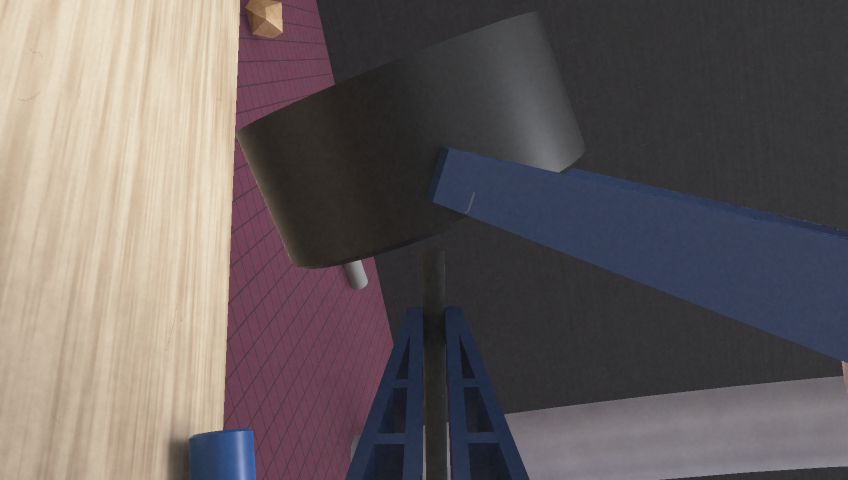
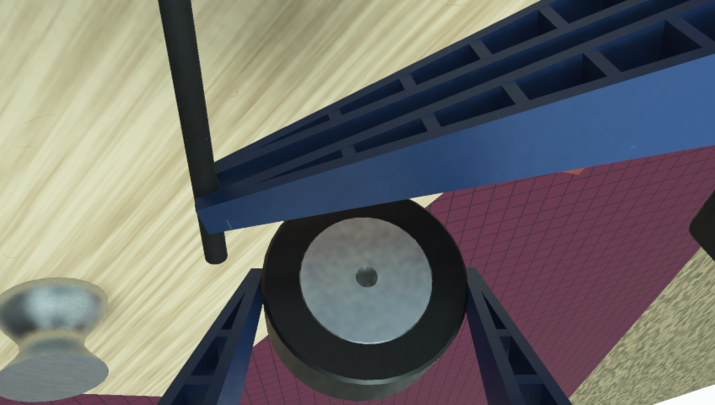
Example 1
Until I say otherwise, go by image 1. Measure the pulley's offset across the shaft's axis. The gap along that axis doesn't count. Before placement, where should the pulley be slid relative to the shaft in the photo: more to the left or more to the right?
It should be slid more to the left.
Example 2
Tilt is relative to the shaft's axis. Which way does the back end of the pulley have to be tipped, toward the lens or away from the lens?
Away from the lens
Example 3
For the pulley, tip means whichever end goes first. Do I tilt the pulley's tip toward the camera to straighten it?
Yes.
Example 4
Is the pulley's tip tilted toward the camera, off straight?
No.
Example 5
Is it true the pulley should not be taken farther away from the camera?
No
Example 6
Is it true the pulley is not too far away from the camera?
Yes
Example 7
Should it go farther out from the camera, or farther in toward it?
Farther out from the camera, 33 mm.
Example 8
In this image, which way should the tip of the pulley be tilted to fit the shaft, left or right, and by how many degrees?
Left, 20.4 degrees
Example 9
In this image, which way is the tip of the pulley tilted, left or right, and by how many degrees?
Right, 20.4 degrees
